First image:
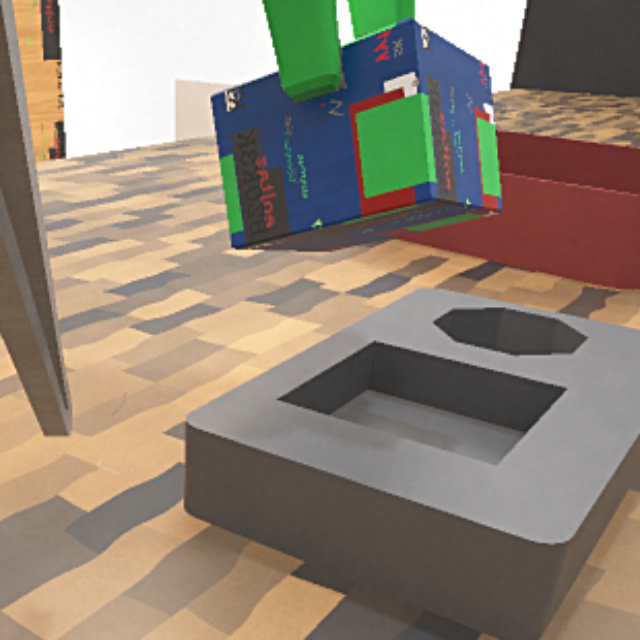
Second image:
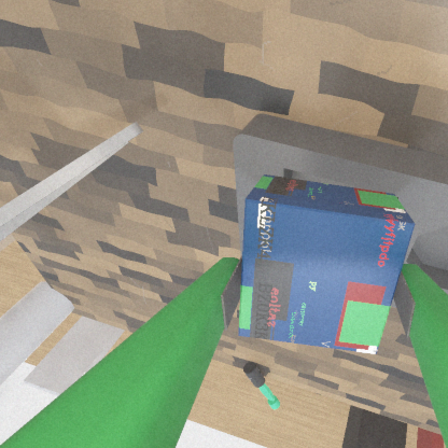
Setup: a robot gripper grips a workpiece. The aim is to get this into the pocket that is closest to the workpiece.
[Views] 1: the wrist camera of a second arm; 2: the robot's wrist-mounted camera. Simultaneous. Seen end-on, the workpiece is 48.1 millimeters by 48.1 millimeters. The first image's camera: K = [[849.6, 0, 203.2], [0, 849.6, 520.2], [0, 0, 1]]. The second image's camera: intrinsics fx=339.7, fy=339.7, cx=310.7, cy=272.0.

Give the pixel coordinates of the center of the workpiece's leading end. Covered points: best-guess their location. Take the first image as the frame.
(370, 230)
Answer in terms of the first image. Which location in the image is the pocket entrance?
(426, 393)
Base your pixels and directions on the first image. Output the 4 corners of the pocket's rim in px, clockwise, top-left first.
(275, 399), (374, 340), (568, 388), (496, 465)
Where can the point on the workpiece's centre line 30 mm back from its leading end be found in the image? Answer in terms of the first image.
(355, 97)
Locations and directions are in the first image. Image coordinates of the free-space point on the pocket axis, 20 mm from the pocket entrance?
(440, 314)
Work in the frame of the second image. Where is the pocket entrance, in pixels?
(331, 227)
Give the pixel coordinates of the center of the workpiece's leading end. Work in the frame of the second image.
(319, 243)
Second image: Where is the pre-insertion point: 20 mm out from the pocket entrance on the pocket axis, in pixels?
(321, 253)
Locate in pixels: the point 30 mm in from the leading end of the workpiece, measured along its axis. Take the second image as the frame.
(318, 279)
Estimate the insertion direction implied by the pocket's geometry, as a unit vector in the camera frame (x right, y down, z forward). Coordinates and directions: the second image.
[0.27, -0.70, 0.66]
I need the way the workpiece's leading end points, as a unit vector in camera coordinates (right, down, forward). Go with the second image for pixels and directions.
[0.04, -0.46, 0.89]
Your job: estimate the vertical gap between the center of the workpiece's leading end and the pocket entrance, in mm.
35.8 mm
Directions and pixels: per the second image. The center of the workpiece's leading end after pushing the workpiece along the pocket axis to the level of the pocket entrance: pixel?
(339, 194)
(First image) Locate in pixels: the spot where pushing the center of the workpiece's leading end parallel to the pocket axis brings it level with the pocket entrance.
(351, 372)
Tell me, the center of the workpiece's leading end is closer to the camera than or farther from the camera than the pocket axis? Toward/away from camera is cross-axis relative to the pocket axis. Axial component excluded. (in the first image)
Farther
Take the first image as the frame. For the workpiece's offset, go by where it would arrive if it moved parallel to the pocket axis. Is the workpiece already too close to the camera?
No
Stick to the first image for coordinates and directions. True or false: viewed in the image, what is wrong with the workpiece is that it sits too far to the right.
False
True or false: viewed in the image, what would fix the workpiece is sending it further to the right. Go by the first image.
True
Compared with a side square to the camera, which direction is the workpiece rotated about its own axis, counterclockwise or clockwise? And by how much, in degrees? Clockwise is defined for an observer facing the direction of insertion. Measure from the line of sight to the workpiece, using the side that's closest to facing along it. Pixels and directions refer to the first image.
Clockwise, 24°
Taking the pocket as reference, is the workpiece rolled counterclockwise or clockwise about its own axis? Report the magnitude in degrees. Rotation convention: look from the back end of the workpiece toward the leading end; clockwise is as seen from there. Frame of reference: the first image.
Counterclockwise, 1°
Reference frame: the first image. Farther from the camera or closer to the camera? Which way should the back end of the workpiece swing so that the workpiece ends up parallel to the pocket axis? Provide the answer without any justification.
Closer
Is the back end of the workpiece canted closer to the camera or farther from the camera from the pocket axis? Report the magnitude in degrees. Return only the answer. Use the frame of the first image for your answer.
Farther, 18°
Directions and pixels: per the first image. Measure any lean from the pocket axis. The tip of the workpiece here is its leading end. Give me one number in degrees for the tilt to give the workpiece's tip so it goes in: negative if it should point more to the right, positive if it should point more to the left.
+15°
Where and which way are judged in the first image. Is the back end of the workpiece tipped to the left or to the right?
left
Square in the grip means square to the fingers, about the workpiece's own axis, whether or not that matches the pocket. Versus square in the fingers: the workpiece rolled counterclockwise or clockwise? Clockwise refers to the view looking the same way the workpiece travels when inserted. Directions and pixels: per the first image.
Clockwise
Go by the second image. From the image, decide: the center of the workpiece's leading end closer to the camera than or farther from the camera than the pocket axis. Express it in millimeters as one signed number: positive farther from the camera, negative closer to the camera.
-20.7
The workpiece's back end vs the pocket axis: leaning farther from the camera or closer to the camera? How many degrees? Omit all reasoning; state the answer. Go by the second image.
Closer, 22°
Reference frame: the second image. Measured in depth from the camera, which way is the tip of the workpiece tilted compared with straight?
Away from the camera
